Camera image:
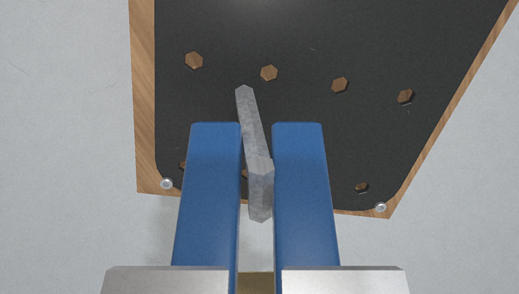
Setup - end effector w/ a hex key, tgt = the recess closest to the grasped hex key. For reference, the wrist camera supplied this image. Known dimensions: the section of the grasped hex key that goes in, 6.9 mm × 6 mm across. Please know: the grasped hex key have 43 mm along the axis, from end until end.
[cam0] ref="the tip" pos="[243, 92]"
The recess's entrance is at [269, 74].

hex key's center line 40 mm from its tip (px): [260, 176]
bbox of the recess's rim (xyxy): [260, 64, 278, 83]
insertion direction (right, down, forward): [-0.04, -0.55, 0.84]
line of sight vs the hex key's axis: 30 degrees
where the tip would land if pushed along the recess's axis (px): [243, 77]
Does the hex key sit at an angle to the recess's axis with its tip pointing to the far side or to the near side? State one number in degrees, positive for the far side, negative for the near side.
-7
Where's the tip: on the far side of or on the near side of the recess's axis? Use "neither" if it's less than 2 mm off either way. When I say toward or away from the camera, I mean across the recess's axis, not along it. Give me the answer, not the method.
neither
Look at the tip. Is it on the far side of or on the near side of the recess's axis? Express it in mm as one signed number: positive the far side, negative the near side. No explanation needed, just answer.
0
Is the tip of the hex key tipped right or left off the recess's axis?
left
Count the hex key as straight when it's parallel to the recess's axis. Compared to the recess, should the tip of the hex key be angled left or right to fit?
Right.
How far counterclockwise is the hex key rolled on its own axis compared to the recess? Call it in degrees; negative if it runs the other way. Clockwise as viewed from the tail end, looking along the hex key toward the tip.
11
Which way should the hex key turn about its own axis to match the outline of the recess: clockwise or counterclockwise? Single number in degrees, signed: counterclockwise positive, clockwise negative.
-11
